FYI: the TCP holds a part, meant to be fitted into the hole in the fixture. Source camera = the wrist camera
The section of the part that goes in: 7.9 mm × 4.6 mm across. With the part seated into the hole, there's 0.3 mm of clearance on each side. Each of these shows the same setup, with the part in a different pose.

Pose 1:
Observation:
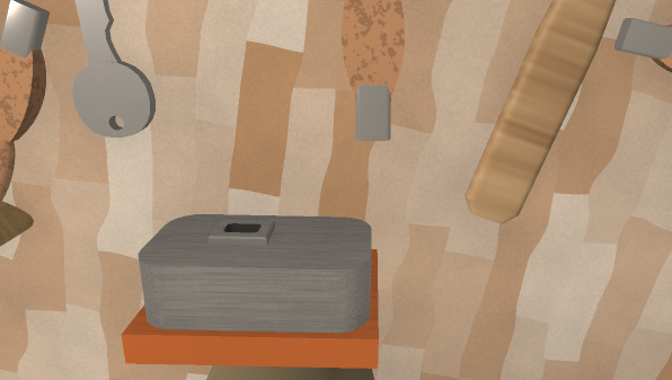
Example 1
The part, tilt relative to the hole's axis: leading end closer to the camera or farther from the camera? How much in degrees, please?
Closer, 6 degrees

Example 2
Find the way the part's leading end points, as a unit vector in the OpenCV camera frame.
[0.00, 0.98, 0.19]

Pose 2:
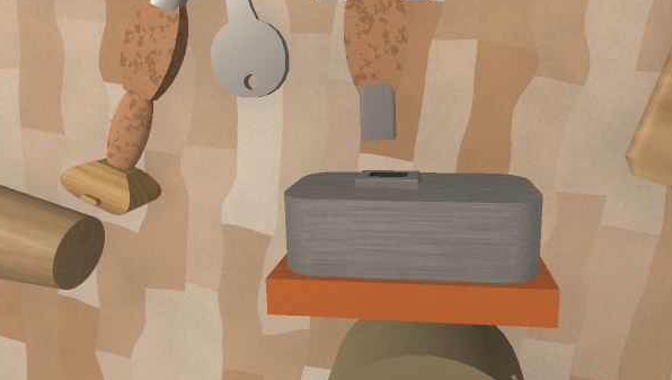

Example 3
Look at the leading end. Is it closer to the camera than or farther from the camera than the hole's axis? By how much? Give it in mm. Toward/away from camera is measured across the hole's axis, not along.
Farther, 4.2 mm

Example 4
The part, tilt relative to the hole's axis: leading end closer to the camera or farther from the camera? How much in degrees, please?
Closer, 1 degree

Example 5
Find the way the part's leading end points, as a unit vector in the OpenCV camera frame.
[0.03, 0.99, 0.16]

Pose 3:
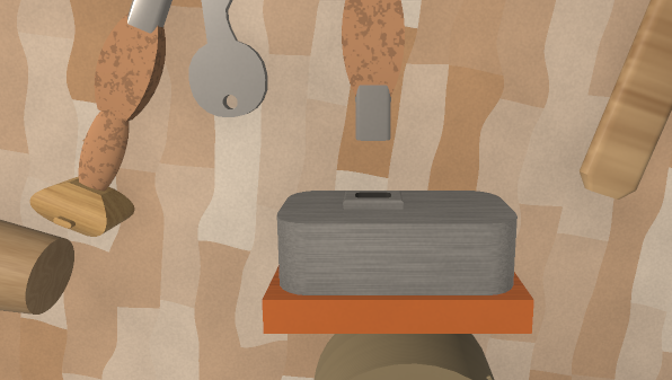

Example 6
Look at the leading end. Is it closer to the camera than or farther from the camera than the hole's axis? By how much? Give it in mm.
0.0 mm

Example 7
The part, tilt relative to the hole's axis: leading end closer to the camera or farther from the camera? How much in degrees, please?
0 degrees

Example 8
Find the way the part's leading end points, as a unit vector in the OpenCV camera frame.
[0.00, 0.98, 0.19]

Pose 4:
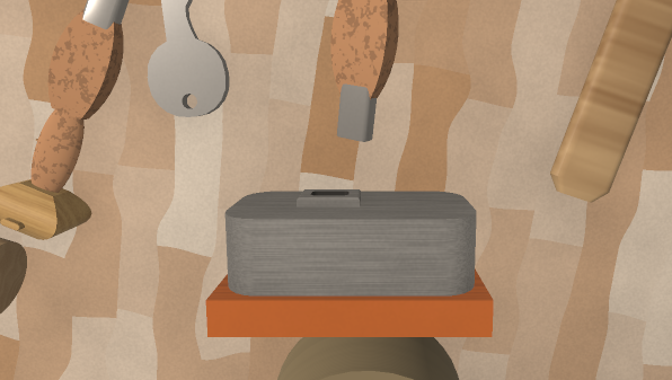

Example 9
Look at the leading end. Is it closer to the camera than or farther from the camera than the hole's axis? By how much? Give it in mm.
Farther, 5.7 mm

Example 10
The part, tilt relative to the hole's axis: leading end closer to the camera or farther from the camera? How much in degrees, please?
Farther, 7 degrees

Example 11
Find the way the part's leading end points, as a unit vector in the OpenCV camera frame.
[-0.11, 0.96, 0.25]

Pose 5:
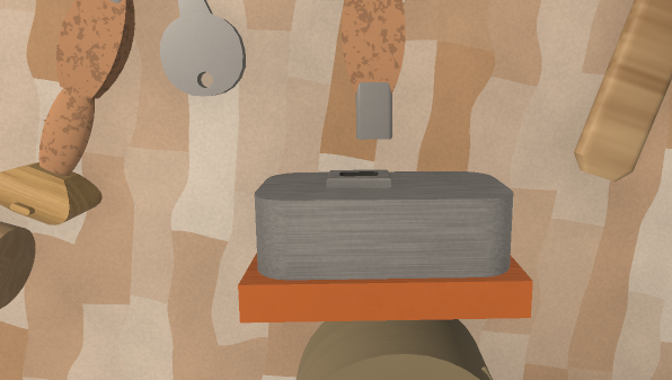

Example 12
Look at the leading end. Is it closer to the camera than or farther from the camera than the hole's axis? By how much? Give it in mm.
Farther, 3.7 mm

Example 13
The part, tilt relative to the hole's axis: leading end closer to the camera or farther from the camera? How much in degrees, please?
Closer, 3 degrees

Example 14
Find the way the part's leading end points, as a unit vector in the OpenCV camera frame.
[0.01, 0.99, 0.12]

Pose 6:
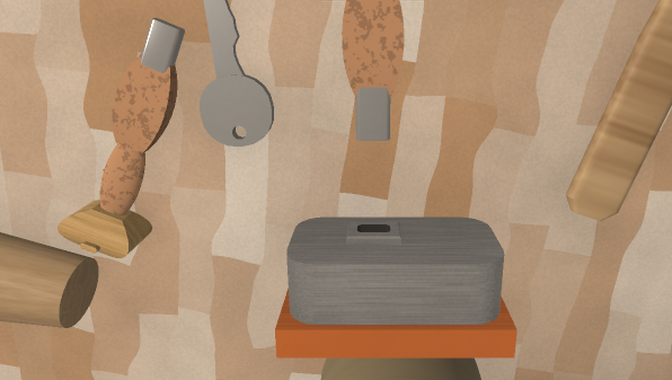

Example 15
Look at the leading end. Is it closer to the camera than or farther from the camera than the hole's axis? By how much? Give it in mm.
Closer, 3.1 mm

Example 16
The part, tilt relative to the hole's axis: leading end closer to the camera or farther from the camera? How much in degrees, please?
0 degrees

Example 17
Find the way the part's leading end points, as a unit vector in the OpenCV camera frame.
[0.00, 0.96, 0.28]

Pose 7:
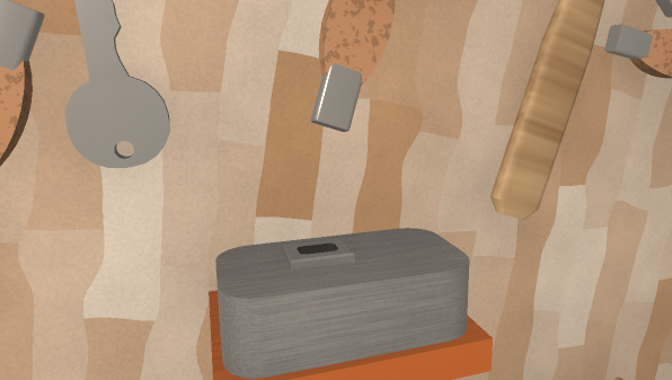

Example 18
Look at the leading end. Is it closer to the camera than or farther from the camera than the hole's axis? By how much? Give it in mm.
Farther, 0.7 mm

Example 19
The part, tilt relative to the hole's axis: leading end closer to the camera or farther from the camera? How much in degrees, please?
Closer, 15 degrees

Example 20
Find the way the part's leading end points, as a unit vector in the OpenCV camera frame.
[-0.25, 0.96, -0.09]

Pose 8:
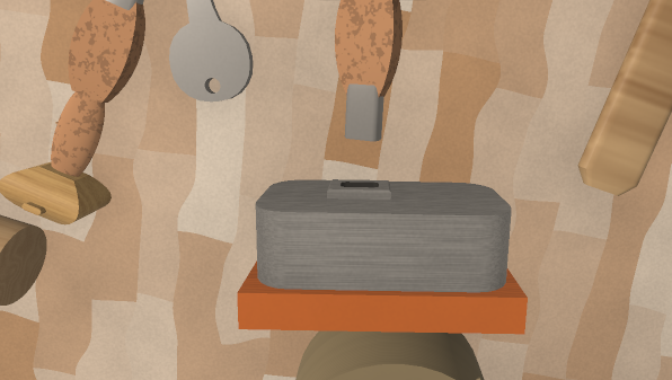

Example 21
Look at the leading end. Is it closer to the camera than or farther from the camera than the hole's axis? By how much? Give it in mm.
Farther, 5.7 mm

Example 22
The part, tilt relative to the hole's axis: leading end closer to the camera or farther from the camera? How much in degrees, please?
0 degrees

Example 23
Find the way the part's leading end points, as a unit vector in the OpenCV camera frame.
[-0.06, 0.98, 0.19]
